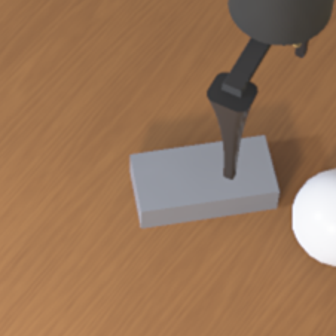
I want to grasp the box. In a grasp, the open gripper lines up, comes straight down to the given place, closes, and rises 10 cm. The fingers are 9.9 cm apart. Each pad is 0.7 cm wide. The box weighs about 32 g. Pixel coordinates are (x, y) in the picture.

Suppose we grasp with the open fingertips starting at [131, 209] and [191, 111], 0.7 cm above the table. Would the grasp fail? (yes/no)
yes
